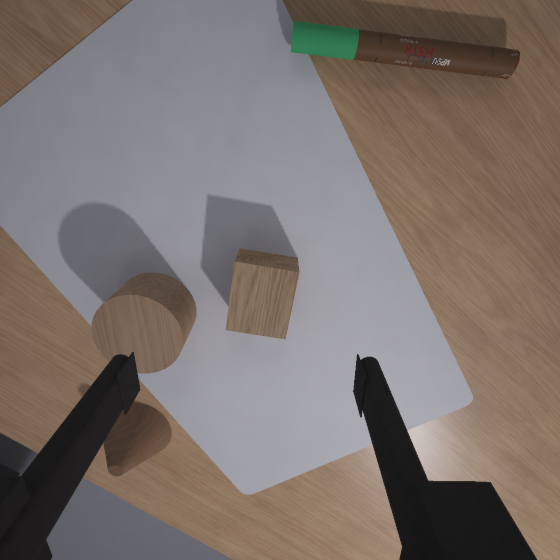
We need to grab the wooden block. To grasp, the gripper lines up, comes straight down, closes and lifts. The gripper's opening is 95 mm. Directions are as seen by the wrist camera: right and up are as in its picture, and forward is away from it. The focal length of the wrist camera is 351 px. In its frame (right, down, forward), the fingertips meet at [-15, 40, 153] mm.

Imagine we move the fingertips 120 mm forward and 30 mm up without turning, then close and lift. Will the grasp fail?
No.

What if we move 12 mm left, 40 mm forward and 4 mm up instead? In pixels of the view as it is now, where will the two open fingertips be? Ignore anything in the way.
[145, 345] and [317, 346]

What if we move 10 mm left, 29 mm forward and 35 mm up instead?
[140, 288] and [323, 290]
